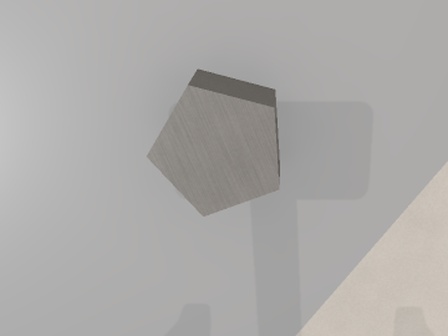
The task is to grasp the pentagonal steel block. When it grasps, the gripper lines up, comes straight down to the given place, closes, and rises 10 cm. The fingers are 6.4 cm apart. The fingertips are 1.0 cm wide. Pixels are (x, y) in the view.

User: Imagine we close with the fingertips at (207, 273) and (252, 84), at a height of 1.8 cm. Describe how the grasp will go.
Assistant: It's held firmly, and lifts cleanly.
